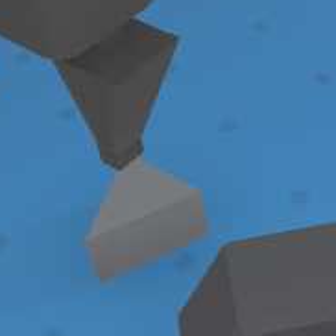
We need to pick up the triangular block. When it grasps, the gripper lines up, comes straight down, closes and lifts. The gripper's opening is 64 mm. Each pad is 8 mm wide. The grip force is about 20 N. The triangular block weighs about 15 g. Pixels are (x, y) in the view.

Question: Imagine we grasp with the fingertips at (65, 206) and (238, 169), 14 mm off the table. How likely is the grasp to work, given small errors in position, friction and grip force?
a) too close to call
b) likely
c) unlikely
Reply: a
